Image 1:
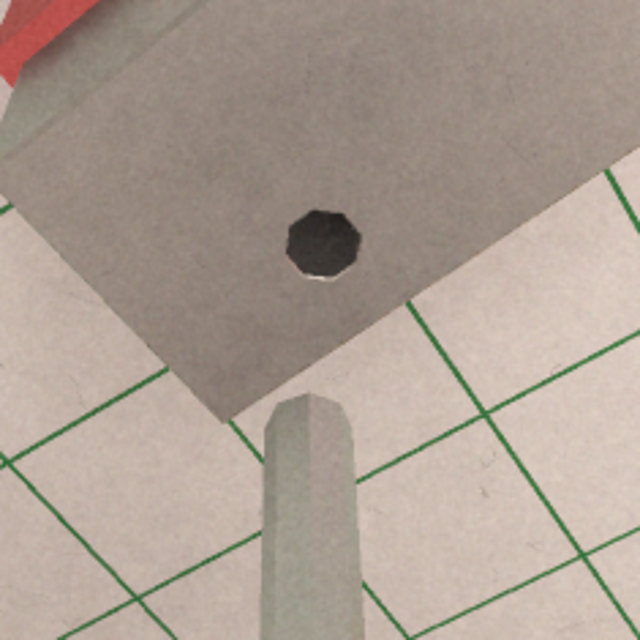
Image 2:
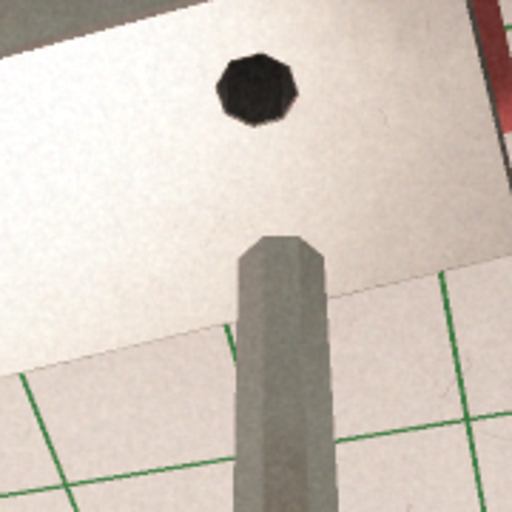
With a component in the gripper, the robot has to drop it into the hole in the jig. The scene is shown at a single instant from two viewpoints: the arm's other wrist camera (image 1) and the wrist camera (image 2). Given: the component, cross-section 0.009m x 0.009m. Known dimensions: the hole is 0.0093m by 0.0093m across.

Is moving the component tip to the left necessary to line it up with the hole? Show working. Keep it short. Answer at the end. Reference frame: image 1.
Tip at [308, 427], hole at [322, 245]
Gap along the axis ≈ 40.2 mm
Pushed straight in, it lands at [304, 255]
Its miss has a component of 18.5 px to the left
Scale that way ≈ 7.61 px/mm
Offset = 18.5 / 7.61 = 2.4 mm
So: no

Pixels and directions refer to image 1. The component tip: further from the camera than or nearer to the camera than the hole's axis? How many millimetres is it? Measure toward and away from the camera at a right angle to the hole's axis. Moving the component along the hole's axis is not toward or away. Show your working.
Image 1: tip at [308, 427], hole at [322, 245]
Image 2: tip at [281, 269], hole at [257, 90]
Let g be the gap along the axis, d the offset away from image 1's camera, and s the offset to the right in image 1
s ≈ -2.4 mm
In image 1 it looks 19.5 mm out along the axis: 0.46 g + 0.89 d + 0.01 s = 19.5
In image 2 it looks 18.5 mm out along the axis: 0.47 g - 0.84 d - 0.28 s = 18.5
Solving: g = 40.1 mm, d = 1.2 mm
So: 1.2 mm further
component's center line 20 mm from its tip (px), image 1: [310, 540]
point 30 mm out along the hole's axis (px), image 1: [328, 366]
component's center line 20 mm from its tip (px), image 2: [283, 387]
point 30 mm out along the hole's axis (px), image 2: [255, 220]
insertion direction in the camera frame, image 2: [-0.01, -0.62, 0.78]
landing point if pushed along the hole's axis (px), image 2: [279, 87]

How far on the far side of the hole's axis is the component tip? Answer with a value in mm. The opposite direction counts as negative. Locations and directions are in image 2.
-0.5
